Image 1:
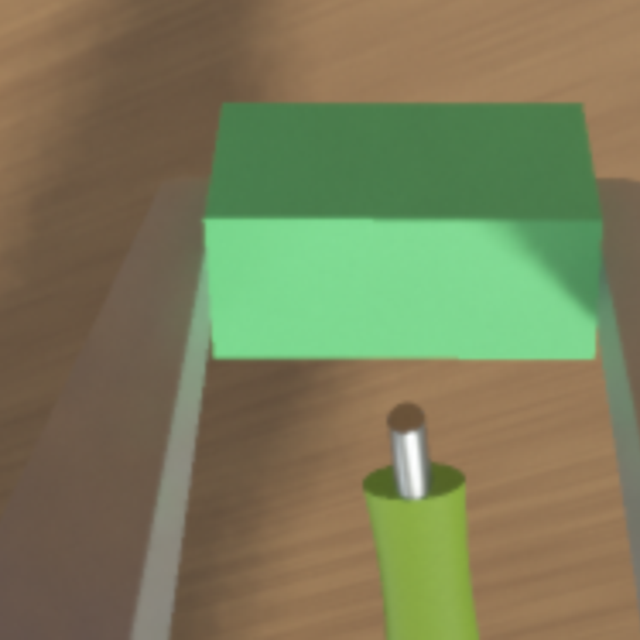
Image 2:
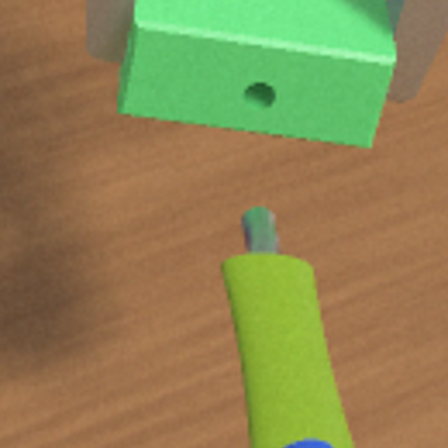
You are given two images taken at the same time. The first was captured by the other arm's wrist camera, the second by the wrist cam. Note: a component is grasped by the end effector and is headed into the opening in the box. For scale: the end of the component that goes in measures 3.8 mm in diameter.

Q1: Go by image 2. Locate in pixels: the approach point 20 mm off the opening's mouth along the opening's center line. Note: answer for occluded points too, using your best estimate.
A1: (266, 199)
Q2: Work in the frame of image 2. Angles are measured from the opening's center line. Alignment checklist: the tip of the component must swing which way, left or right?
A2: right
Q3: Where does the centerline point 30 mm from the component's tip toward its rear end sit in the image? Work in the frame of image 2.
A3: (296, 419)
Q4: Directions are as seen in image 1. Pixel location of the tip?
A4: (406, 418)
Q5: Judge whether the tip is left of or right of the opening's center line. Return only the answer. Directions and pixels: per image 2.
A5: Left
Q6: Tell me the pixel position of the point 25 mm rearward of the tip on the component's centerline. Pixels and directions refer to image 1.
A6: (427, 597)
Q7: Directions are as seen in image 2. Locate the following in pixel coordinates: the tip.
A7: (257, 219)
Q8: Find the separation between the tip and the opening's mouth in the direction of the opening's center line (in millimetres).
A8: 19.8 mm
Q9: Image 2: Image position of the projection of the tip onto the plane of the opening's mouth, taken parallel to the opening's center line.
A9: (251, 115)
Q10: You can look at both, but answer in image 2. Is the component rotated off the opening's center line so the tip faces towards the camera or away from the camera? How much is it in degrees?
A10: 0 degrees
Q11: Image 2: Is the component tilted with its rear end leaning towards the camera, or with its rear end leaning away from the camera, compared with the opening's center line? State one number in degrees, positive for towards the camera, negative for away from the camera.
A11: 0
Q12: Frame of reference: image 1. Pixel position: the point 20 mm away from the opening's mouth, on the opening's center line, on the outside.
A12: (410, 447)
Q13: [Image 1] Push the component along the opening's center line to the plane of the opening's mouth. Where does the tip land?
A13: (405, 263)
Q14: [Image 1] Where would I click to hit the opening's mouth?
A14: (409, 289)
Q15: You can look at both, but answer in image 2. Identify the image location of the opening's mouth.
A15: (259, 96)
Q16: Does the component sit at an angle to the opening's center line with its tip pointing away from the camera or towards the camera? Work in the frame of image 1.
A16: Away
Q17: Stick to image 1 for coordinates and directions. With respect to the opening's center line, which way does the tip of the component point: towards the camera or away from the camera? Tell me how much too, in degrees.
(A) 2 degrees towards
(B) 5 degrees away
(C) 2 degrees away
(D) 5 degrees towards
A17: C
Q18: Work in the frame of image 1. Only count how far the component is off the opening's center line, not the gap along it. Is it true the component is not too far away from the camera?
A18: No
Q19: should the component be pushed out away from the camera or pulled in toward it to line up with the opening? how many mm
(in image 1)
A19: pulled in toward the camera, 3.0 mm
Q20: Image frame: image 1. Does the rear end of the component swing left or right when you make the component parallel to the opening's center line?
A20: Left
